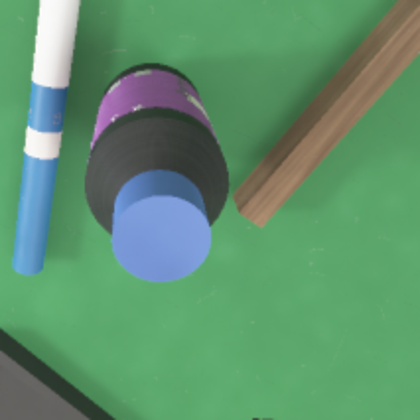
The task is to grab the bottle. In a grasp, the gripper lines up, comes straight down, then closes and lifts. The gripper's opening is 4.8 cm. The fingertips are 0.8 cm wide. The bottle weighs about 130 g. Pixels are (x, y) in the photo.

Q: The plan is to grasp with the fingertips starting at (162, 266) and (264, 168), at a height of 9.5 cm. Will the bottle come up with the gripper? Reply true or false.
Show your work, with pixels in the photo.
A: Way in: clear.
The fingers overlap it by 2.4 cm from their tips.
They meet a corner or a slope.
That's too steep for friction to hold.
Answer: false
